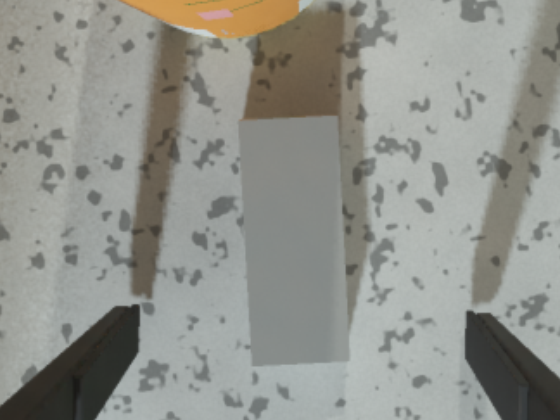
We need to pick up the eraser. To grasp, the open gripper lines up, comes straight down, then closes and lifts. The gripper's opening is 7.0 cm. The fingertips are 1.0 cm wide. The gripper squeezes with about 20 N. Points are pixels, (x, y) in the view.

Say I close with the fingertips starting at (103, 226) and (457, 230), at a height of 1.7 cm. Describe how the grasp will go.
The fingers miss it, and close on air.
